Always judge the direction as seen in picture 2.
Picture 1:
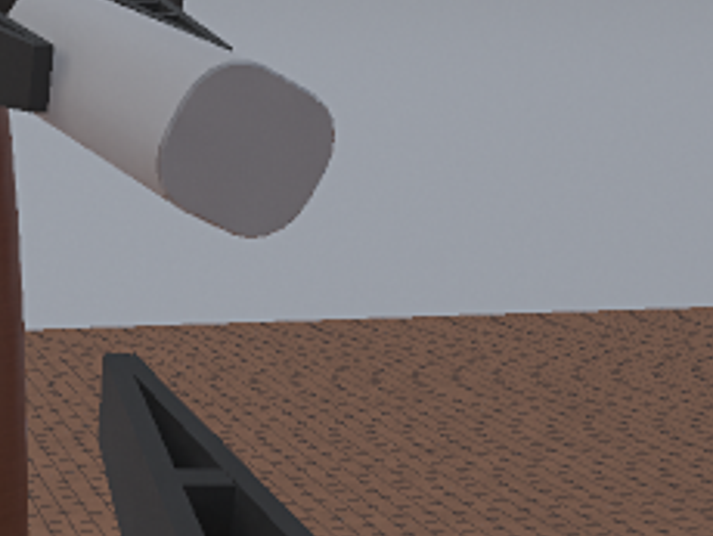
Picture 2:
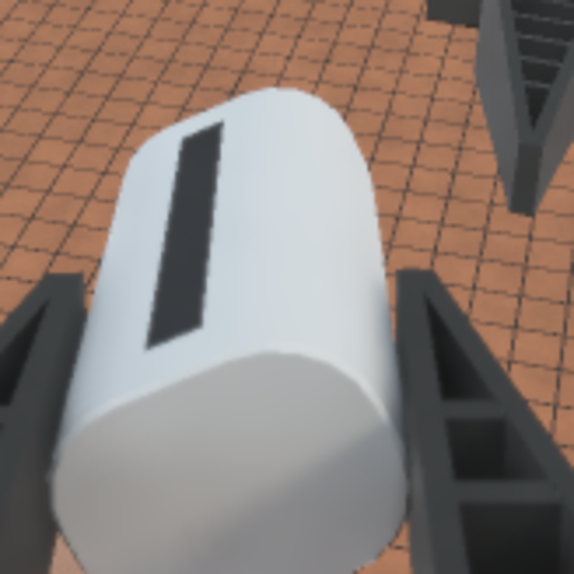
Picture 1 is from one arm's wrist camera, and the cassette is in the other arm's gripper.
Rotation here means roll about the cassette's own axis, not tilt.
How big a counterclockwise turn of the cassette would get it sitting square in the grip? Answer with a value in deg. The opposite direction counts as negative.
-23.9
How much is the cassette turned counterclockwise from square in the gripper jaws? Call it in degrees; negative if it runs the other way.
23.9
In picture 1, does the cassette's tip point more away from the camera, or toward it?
Toward
